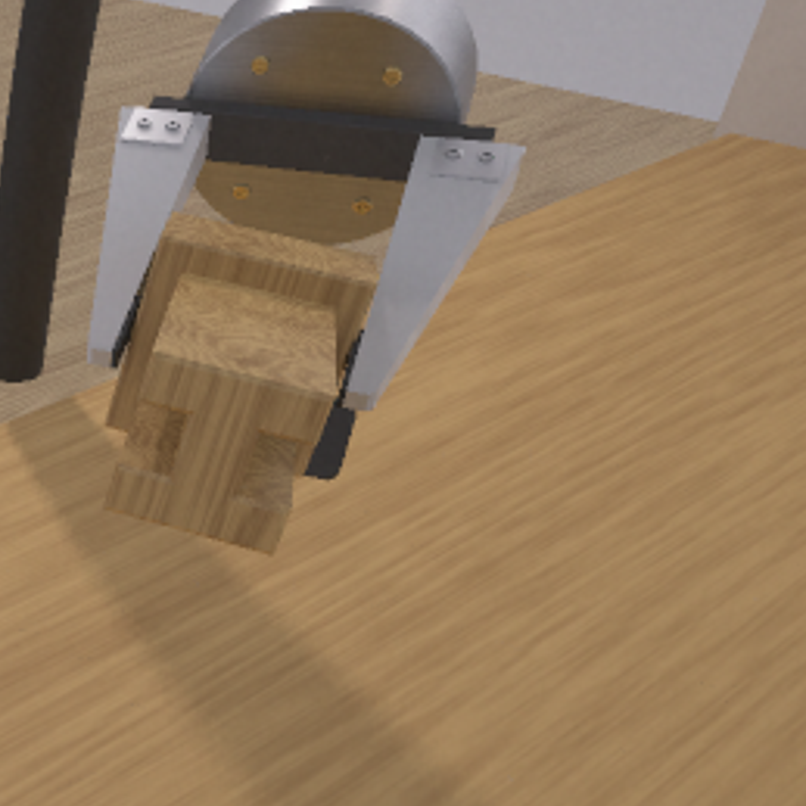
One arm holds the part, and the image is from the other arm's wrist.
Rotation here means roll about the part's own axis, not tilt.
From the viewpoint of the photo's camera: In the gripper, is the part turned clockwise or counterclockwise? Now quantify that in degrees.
Clockwise, 6°
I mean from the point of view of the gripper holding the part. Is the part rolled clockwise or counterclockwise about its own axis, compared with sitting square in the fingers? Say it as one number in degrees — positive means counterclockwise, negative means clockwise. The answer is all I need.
6
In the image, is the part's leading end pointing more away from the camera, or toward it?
Toward
